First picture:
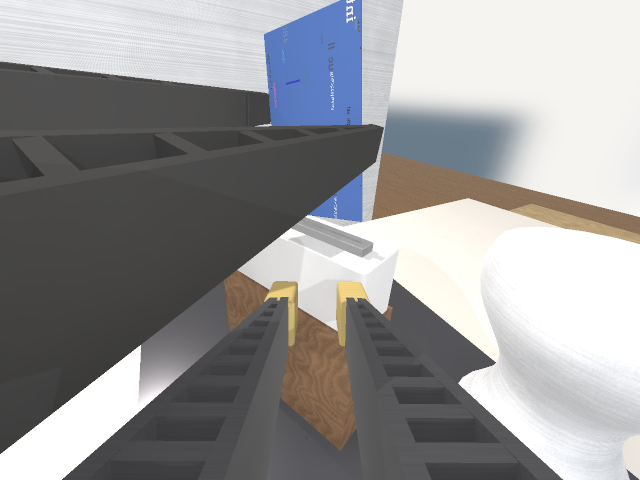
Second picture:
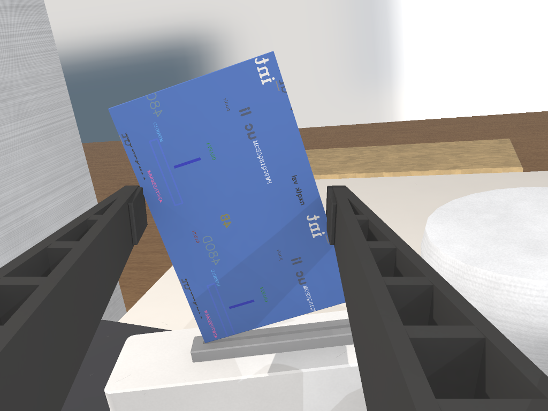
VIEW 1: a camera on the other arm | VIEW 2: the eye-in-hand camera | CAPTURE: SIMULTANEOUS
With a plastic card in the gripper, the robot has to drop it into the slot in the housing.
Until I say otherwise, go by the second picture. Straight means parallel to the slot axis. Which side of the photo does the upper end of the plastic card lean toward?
The left.
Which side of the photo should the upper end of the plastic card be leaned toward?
The right.
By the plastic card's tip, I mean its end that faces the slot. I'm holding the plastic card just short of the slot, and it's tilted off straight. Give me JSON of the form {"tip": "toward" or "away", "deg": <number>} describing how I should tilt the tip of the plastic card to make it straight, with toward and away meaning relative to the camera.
{"tip": "away", "deg": 5}
